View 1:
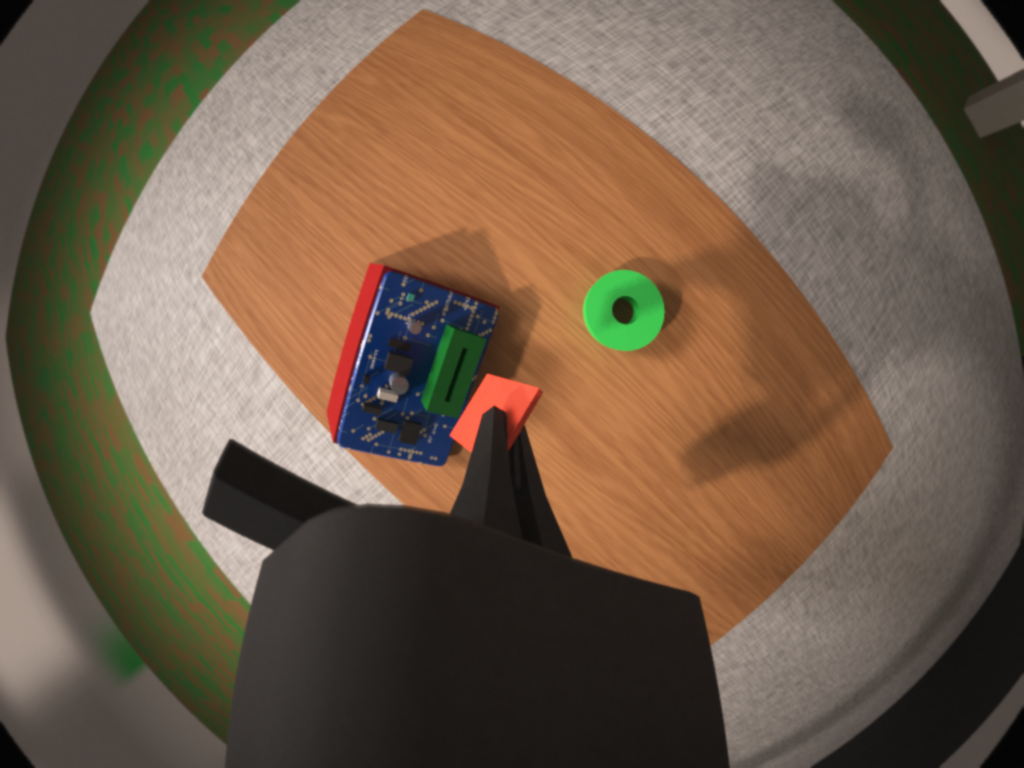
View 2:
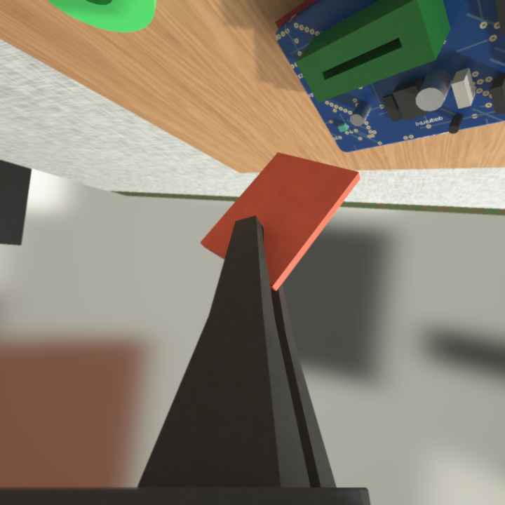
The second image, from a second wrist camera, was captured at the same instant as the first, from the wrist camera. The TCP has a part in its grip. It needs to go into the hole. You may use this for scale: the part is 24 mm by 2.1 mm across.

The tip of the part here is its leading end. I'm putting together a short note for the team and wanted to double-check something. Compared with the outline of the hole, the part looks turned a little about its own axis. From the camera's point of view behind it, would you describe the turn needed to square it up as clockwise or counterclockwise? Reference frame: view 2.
Counterclockwise
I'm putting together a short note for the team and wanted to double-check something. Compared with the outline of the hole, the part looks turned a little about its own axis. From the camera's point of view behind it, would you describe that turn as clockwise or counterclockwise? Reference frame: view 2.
Clockwise
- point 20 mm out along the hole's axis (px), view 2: [328, 107]
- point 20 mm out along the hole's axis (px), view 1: [470, 389]
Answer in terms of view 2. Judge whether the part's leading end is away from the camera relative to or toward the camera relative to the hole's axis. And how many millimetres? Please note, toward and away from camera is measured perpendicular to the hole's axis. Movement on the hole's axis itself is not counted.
away, 1.3 mm
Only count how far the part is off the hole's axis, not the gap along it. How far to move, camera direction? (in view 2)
1.3 mm toward the camera.
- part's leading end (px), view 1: [470, 405]
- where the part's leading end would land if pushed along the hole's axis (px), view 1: [444, 376]
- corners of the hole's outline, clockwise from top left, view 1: [463, 347], [468, 349], [449, 402], [444, 401]
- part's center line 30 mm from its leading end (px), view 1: [514, 427]
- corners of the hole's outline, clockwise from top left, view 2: [320, 72], [398, 37], [402, 47], [324, 80]
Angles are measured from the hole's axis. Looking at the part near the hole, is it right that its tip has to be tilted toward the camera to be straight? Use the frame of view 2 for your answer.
No
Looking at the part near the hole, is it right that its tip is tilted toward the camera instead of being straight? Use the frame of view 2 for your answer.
Yes
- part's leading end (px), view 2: [316, 163]
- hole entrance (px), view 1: [456, 375]
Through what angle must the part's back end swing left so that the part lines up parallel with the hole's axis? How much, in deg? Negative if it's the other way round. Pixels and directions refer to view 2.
-7
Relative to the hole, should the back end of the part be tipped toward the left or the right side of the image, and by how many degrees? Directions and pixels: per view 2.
Toward the right side, 7 degrees
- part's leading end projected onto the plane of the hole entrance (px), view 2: [369, 73]
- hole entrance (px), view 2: [357, 61]
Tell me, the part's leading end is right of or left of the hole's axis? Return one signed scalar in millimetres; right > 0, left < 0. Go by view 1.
-4.9
